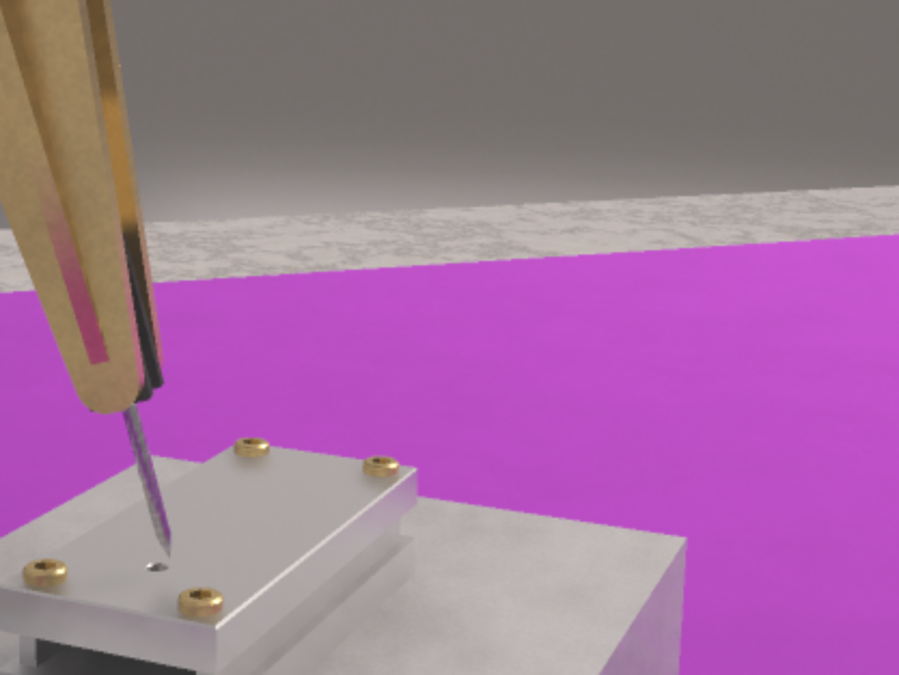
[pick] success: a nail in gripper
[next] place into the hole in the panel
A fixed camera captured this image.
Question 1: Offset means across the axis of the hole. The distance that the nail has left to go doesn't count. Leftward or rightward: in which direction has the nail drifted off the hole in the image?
Rightward

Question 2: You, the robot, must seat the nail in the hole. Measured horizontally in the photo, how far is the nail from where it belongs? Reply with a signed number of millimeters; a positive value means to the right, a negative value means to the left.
+1.9 mm

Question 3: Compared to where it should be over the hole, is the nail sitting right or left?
right

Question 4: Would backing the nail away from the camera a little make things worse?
No

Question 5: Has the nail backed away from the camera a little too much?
No

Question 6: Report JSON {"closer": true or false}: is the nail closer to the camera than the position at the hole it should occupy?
{"closer": true}

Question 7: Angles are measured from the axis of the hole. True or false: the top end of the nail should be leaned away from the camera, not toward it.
False

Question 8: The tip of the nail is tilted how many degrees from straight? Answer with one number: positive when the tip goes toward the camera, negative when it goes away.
+3.5°

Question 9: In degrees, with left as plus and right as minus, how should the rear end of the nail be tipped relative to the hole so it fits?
-14.9°

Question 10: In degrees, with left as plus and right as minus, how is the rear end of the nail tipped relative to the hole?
+14.9°
